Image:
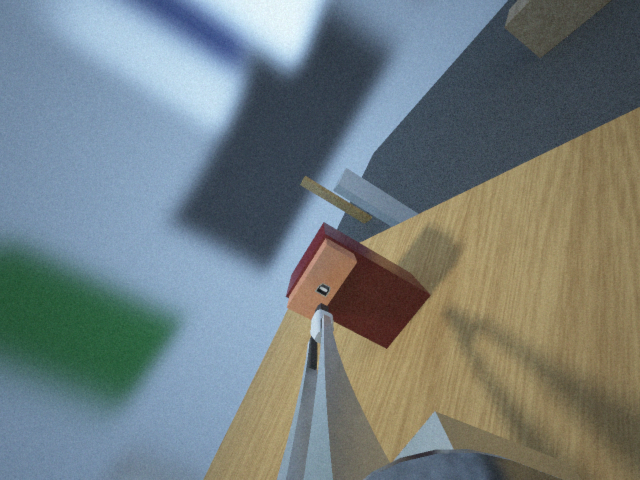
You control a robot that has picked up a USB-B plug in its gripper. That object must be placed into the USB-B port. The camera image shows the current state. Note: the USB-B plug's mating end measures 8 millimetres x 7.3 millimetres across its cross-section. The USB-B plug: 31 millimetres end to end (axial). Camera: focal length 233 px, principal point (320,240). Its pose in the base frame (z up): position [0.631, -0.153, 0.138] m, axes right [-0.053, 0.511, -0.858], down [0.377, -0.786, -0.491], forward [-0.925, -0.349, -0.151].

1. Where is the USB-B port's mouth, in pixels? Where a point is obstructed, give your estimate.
(323,289)
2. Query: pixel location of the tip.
(322,308)
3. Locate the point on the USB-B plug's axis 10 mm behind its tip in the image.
(322,316)
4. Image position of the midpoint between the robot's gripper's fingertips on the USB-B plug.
(318,328)
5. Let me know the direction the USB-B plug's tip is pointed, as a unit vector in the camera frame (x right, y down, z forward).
[0.02, -0.24, 0.97]
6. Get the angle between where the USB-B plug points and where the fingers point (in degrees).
3
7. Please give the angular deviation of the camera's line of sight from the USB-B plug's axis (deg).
30
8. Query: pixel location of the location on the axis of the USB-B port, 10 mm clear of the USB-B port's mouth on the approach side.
(323,296)
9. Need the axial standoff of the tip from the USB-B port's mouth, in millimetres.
23.0
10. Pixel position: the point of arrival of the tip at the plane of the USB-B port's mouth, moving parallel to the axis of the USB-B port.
(321,292)
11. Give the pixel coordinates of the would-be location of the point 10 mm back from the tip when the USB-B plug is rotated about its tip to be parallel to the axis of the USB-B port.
(322,317)
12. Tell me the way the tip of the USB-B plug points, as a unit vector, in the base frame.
[-0.99, -0.14, -0.04]
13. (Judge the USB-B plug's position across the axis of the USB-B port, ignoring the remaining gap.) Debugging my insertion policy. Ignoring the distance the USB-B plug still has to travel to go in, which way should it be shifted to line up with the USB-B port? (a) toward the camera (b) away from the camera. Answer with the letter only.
a
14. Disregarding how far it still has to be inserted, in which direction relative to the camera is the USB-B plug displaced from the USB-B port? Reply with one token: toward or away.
away
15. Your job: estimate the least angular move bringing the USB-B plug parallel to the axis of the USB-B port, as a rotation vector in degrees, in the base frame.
[0, 2, -1]
